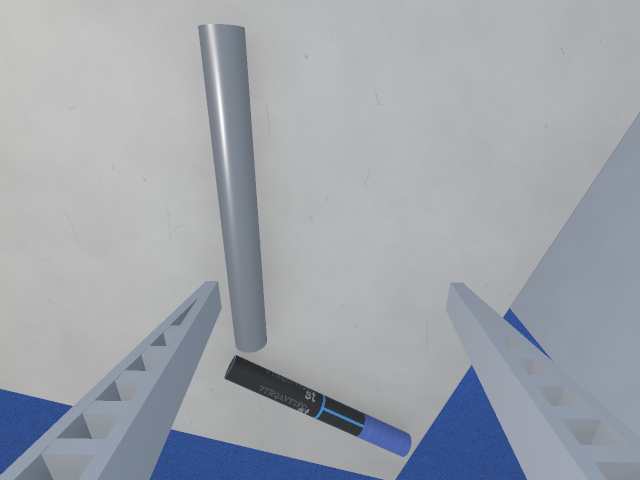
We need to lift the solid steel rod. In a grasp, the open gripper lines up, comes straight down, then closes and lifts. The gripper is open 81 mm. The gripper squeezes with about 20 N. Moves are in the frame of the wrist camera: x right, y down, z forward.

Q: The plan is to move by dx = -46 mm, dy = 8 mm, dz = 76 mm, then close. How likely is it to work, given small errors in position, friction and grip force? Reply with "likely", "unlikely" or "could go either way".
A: could go either way

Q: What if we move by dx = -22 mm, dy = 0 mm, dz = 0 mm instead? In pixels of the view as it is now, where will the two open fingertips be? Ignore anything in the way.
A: (158, 294) and (385, 296)

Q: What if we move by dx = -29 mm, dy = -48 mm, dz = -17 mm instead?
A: (110, 147) and (373, 147)
